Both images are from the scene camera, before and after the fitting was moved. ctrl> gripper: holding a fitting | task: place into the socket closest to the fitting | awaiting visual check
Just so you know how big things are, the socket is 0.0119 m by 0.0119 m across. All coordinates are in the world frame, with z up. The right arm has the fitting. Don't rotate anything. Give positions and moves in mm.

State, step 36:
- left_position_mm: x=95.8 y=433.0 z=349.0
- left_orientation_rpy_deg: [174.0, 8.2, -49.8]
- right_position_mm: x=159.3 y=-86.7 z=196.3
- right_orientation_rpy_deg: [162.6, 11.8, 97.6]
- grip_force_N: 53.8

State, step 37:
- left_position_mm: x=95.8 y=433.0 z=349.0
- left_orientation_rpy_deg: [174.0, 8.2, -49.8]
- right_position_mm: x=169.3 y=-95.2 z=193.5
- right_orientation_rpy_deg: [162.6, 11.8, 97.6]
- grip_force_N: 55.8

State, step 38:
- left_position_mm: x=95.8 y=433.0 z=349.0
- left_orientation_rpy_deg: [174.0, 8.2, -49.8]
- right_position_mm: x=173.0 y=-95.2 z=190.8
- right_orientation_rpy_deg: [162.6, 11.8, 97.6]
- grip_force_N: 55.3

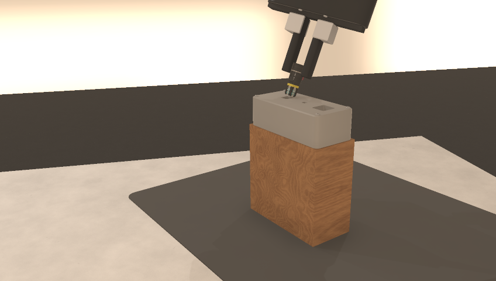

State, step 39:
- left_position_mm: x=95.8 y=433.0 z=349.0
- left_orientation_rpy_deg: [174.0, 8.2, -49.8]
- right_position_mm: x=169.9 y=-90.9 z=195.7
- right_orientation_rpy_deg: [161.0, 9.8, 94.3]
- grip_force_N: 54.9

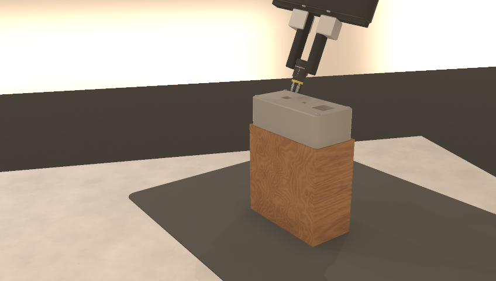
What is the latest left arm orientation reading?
[174.0, 8.2, -49.8]
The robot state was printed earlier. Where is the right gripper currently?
x=169.9 y=-90.9 z=195.7
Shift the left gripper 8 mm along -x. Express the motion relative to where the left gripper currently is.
x=-8.0 y=0.0 z=0.0
